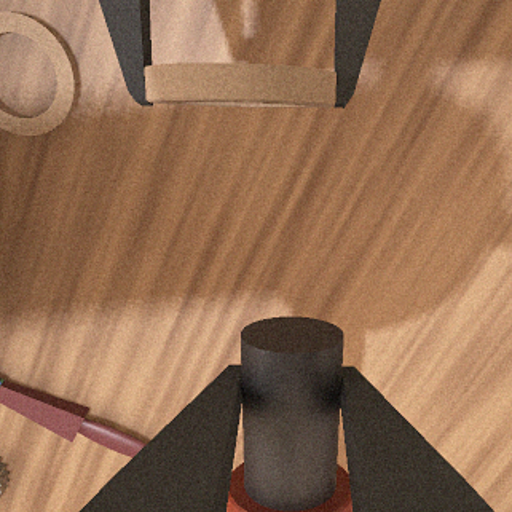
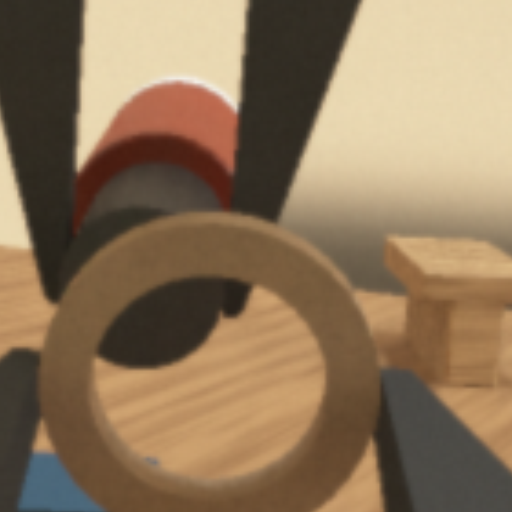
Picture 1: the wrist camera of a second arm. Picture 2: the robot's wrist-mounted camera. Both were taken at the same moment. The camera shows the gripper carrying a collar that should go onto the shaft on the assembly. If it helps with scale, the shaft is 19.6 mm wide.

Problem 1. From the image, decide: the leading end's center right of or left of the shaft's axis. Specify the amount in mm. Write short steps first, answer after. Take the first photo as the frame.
Leading end at (241, 104), shaft at (292, 333)
Gap along the axis ≈ 39.5 mm
Pushed straight on, it lands at (246, 338)
Its miss has a component of 45.6 px left
Scale that way ≈ 5.32 px/mm
Offset = 45.6 / 5.32 = 8.6 mm
Answer: 8.6 mm left
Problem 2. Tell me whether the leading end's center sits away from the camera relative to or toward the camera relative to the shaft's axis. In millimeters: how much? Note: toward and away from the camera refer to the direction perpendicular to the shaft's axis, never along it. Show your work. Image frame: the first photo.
The first photo: leading end at (241, 104), shaft at (292, 333)
The second photo: leading end at (209, 372), shaft at (141, 289)
Let g be the gap along the axis, d the offset away from the first photo's camera, and s the offset to the right in the first photo
s ≈ -8.6 mm
In the first photo it looks 36.0 mm out along the axis: 0.93 g + 0.35 d + 0.01 s = 36.0
In the second photo it looks 5.6 mm out along the axis: 0.25 g + 0.94 d + 0.22 s = 5.6
Solving: g = 39.8 mm, d = -2.6 mm
Answer: 2.6 mm toward
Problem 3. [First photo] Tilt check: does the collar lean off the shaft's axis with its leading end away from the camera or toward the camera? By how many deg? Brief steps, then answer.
If it were straight, the collar would be seen about 89° from end-on
It's seen about 92° from end-on
Its back end leans 92 - 89 = 3° away from the camera, so its leading end points toward the camera
Answer: 3° toward
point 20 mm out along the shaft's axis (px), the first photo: (293, 227)
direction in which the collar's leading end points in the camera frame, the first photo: [-0.02, 0.92, 0.39]
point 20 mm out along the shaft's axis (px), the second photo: (129, 335)
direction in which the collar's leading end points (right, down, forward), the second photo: [0.06, -0.33, 0.94]
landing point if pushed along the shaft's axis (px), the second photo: (215, 272)
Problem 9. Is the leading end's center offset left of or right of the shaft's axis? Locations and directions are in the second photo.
right
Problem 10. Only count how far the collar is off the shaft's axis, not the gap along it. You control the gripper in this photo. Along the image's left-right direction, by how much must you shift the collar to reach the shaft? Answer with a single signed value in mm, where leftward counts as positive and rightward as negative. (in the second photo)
+8.6 mm
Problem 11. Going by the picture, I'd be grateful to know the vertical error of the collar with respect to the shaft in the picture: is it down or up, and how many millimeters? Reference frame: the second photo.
Up, 2.2 mm
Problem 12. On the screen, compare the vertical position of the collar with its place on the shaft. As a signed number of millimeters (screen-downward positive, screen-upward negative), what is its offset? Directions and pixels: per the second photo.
-2.2 mm
